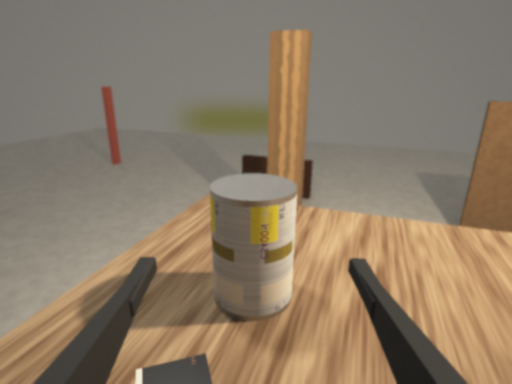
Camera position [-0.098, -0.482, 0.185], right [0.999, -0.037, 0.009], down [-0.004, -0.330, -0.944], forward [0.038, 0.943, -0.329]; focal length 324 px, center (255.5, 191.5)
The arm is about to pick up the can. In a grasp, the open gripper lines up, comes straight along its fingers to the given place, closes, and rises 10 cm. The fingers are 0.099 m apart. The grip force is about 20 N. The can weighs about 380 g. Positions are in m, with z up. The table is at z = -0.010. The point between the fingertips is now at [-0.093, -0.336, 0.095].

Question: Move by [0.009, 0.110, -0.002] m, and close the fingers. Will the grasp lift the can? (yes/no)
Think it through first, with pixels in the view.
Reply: Open fingertips: [200, 194] and [318, 195]
Their height above the table: 0.103 m
Way in: clear.
The fingers overlap it by 0.031 m from their tips.
Width at the pads: 0.072 m
Once gripped, the pads press on it about 10° from head-on.
Weight: about 380 g
Center of mass: [253, 243]
The pads can hold that.
Answer: yes
